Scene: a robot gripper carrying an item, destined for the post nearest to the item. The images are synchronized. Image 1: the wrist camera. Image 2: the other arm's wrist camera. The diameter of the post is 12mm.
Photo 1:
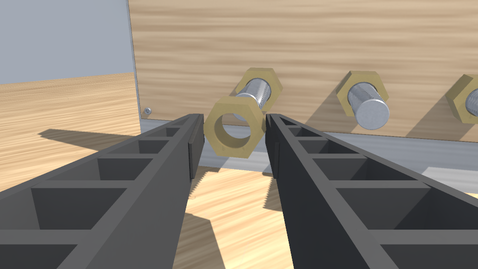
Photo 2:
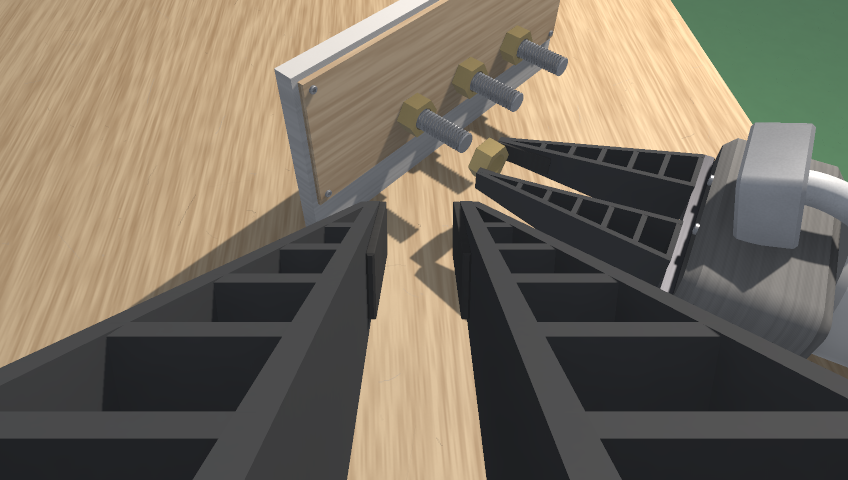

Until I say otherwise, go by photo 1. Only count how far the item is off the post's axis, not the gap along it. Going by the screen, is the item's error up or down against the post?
The error is down on the screen.

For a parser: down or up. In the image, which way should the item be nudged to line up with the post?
up
